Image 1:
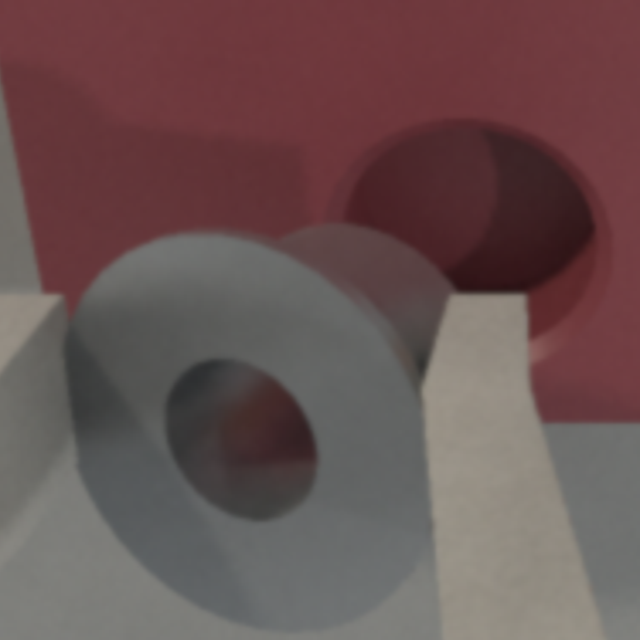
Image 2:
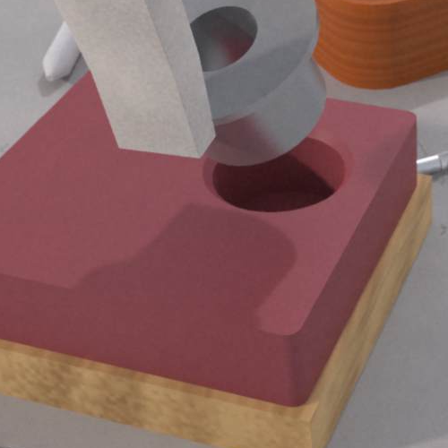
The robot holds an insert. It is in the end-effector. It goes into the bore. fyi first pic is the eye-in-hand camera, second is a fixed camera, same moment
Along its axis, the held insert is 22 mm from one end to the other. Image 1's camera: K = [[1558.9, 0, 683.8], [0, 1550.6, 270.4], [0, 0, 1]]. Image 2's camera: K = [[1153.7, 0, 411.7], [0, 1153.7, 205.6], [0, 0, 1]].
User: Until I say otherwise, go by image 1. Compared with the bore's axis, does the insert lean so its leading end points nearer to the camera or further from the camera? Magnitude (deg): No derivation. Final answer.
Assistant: Further, 3°

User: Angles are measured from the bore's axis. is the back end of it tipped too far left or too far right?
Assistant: left

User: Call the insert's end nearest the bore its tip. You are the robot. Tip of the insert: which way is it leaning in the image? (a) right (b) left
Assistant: a

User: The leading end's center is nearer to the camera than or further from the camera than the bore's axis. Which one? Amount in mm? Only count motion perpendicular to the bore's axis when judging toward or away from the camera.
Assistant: Further, 3.9 mm

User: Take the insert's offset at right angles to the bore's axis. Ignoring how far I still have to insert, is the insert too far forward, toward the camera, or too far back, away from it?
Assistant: It's too far back.
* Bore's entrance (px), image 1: (468, 251)
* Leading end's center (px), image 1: (358, 359)
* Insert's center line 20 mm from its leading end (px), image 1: (252, 432)
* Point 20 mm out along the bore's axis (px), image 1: (452, 336)
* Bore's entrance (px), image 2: (278, 165)
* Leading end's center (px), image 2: (258, 106)
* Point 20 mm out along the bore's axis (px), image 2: (271, 92)
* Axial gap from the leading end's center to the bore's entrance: 22.5 mm
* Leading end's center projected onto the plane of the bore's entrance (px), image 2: (267, 191)
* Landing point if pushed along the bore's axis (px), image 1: (386, 261)
